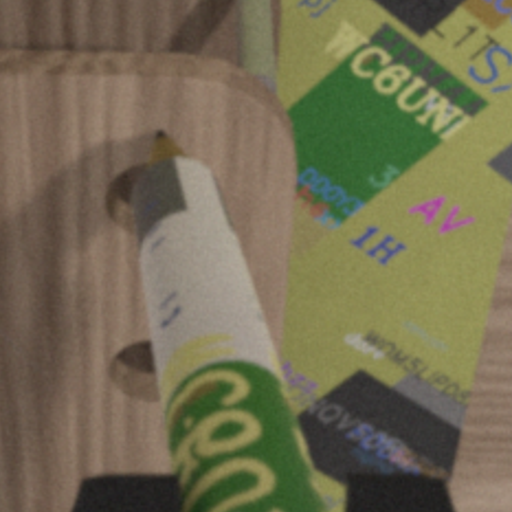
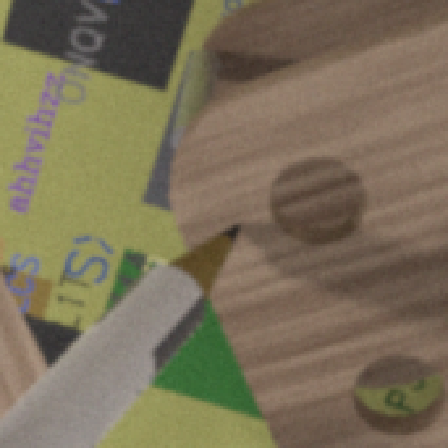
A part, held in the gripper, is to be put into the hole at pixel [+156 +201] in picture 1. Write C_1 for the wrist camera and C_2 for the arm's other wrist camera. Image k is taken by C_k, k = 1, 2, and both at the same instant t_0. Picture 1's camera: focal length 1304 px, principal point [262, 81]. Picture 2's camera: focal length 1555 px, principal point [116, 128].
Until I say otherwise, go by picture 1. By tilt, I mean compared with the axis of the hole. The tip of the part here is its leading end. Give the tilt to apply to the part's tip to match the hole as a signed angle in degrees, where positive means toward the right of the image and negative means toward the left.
+5°
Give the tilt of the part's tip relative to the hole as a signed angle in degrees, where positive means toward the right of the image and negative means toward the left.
-5°
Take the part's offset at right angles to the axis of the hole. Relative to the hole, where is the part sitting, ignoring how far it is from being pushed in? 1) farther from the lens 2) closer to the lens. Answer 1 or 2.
2
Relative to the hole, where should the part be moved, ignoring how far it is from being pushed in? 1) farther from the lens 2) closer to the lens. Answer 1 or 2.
1
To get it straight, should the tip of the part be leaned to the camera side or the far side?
Lean it 20° to the camera side.
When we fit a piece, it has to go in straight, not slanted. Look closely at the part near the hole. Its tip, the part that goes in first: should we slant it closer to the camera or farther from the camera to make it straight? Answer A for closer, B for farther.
A
